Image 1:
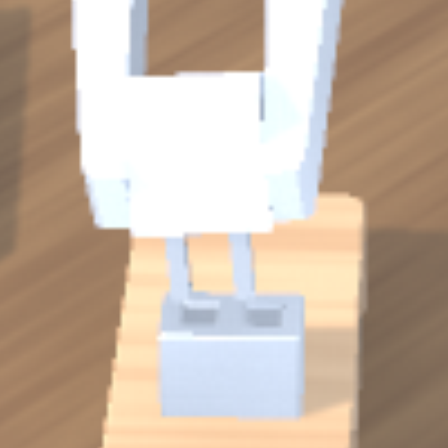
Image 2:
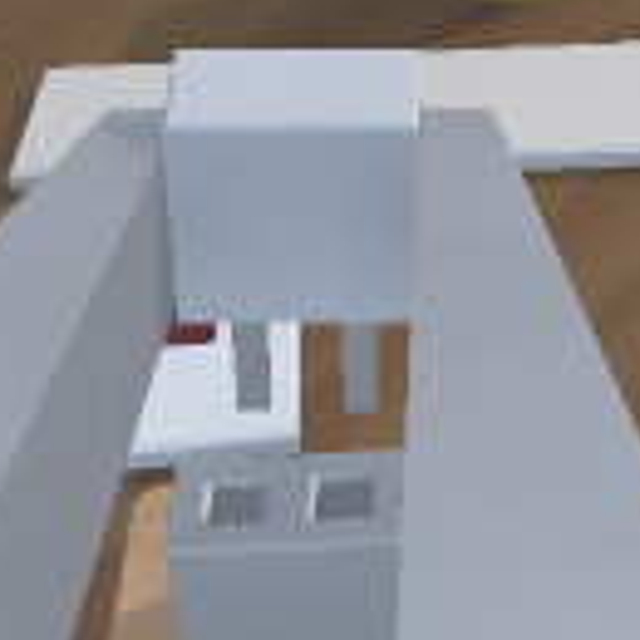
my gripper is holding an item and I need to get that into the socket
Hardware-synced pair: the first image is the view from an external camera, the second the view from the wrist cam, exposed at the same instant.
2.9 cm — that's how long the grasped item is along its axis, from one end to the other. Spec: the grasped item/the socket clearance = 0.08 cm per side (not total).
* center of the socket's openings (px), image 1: [231, 314]
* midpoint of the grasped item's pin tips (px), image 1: [214, 295]
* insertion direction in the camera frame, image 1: [-0.03, 0.85, 0.53]
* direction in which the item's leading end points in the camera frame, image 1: [0.05, 0.87, 0.49]
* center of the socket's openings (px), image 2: [288, 497]
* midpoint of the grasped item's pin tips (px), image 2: [307, 399]
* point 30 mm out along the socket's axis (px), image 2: [237, 173]
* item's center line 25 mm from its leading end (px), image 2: [295, 137]
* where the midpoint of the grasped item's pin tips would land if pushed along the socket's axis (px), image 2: [316, 457]
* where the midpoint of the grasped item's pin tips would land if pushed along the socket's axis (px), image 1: [214, 333]

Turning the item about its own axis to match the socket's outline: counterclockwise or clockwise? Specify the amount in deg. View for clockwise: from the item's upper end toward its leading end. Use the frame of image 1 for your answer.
0°

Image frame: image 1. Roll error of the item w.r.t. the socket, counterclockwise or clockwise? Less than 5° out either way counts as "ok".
ok

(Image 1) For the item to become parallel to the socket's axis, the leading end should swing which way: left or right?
left

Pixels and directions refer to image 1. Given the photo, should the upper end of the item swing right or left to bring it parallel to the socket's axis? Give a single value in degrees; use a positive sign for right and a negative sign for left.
4

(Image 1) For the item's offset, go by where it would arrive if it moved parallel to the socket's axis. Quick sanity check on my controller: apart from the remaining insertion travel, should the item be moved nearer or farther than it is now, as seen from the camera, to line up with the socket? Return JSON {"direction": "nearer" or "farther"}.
{"direction": "farther"}

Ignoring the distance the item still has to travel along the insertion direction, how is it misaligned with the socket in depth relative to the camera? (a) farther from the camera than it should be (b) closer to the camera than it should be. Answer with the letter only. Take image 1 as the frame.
b

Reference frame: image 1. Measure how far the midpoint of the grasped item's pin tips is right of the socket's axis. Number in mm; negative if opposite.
-2

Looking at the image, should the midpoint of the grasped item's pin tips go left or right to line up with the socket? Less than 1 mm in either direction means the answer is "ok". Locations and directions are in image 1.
right

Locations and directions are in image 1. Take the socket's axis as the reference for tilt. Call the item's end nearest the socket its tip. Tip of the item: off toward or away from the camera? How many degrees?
Toward, 3°

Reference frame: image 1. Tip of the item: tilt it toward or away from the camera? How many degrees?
Away, 3°

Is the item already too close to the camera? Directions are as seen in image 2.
No

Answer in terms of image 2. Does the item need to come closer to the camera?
Yes.

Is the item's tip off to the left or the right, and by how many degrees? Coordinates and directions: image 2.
The left, 4°

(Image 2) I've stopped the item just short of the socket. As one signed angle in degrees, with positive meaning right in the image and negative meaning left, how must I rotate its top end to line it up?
-4°

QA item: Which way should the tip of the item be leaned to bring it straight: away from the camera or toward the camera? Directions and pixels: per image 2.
The tip should be leaned 4° toward the camera.
